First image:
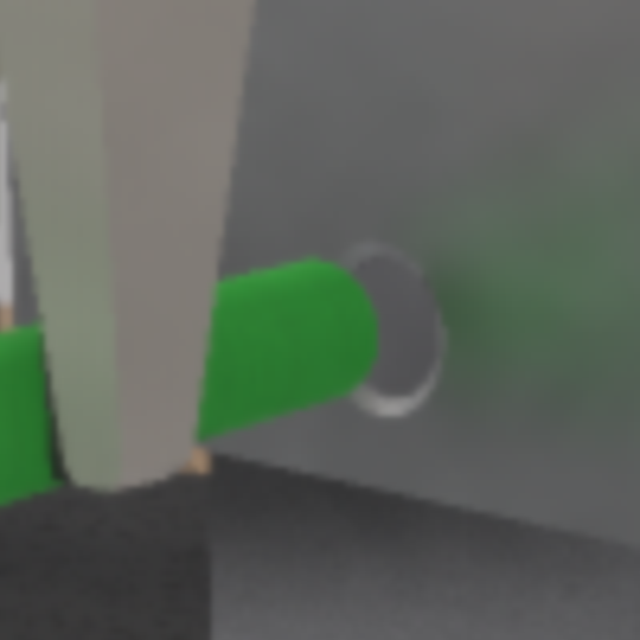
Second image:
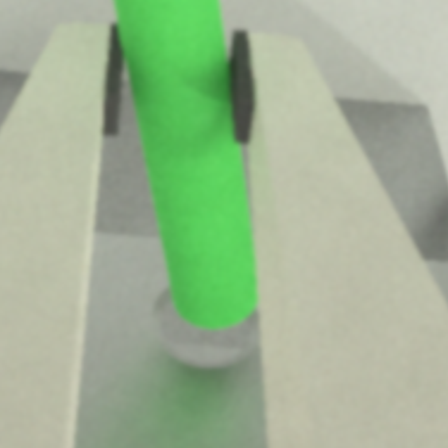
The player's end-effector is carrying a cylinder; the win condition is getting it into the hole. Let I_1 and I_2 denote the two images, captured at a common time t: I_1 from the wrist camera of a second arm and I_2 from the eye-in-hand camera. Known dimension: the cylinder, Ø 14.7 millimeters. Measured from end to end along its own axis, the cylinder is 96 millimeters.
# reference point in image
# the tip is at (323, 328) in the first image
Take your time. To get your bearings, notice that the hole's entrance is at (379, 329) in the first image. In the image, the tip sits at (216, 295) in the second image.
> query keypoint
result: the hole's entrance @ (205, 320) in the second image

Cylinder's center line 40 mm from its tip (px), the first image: (81, 395)
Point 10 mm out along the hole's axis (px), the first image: (312, 341)
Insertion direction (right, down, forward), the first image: [0.63, -0.19, 0.75]
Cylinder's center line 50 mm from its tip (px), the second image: (175, 54)
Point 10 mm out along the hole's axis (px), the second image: (210, 279)
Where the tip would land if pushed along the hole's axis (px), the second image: (212, 324)
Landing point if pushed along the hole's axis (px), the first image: (371, 320)
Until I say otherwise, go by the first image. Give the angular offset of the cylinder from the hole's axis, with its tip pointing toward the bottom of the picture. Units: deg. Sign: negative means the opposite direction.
-3
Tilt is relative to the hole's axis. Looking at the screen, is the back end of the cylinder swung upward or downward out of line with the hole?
downward
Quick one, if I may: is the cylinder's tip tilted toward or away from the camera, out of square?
Away
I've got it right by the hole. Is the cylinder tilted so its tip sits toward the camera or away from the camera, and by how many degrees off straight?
Tip away from the camera, 12°
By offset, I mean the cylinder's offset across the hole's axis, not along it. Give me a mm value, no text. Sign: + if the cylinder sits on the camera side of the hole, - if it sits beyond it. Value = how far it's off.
-1
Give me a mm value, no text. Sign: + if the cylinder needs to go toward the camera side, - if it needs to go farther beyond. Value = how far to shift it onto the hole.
1
